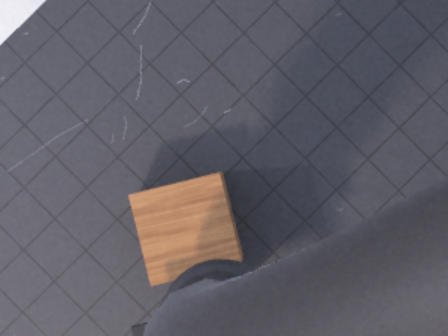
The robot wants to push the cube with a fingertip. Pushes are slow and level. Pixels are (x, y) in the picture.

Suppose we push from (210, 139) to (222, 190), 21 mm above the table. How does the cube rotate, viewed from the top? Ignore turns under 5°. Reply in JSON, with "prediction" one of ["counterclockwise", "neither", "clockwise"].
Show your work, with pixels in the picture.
In the picture, it goes mostly down.
The center of mass is at (188, 226).
The push's line passes right of the center of mass.
Pushing down, right of the center of mass, turns it clockwise.
Answer: {"prediction": "clockwise"}
